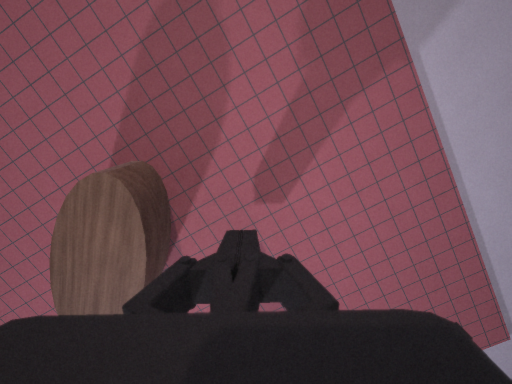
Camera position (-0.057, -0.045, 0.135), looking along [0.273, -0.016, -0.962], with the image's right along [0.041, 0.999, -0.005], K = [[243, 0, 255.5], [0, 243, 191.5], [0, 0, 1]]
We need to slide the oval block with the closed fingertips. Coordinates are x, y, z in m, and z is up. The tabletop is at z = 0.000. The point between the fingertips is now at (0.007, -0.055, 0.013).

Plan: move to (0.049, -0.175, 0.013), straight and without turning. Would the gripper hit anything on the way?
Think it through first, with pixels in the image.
Path of the gripper's tip: (242, 243) to (51, 312)
Height above the table: 0.013 m to 0.013 m
After 0.028 m, a finger hits the oval block at (144, 268).
Answer: Yes.
